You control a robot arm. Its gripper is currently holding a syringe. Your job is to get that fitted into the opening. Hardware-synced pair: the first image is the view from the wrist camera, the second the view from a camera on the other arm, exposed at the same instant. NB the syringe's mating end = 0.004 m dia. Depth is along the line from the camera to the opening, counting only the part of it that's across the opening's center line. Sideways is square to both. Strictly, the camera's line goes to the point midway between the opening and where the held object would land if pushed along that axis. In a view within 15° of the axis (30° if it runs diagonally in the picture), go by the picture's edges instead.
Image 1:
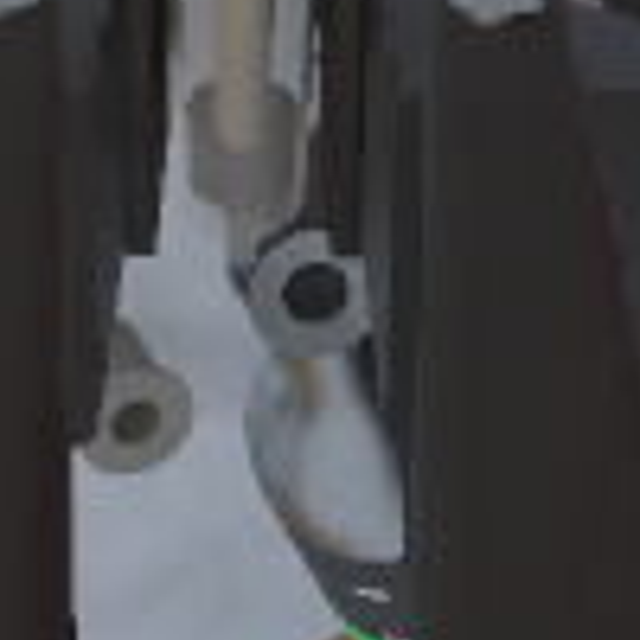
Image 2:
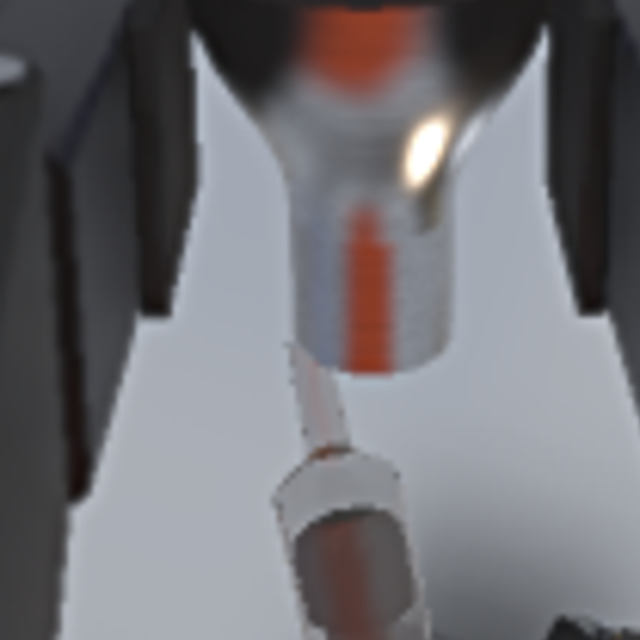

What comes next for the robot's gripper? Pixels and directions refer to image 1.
Tilt the syringe's rear end 11° to the left and 8° further from the camera, pivoting on its tip. Shift the syringe 4.6 mm to the right and 4.9 mm nearer to the camera. Then push it straight in.
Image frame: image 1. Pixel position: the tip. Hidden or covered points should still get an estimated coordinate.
(239, 249)
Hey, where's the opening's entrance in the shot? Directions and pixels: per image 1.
(315, 292)
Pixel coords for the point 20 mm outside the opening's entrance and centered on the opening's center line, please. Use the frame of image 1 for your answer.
(269, 188)
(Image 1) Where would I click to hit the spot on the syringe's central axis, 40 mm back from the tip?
(243, 29)
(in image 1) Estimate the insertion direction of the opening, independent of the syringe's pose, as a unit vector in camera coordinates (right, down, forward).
[0.24, 0.55, 0.80]
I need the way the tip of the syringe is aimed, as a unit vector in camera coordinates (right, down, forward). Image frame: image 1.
[0.01, 0.51, 0.86]
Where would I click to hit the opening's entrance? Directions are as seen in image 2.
(373, 326)
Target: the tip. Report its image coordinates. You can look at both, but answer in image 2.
(306, 340)
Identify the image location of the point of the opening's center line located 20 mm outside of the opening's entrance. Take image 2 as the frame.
(375, 523)
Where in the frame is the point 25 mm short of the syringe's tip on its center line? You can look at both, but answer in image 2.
(360, 603)
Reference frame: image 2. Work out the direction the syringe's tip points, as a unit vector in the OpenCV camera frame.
[-0.19, -0.94, -0.30]
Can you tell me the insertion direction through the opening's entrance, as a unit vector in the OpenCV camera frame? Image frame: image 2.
[-0.02, -0.88, -0.47]
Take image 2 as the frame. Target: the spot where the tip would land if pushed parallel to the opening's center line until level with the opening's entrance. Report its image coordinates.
(305, 297)
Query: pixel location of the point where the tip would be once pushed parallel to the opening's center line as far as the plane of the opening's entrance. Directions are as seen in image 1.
(250, 270)
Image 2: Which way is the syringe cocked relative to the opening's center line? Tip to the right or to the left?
Left
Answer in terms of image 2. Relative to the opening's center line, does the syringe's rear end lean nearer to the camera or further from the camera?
Nearer
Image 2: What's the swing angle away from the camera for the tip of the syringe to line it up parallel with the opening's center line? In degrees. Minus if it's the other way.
-10
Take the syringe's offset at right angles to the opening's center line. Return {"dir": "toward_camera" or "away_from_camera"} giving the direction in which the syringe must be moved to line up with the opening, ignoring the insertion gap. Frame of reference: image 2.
{"dir": "toward_camera"}
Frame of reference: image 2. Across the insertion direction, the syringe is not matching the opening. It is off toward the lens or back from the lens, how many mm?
Back from the lens, 4.1 mm.
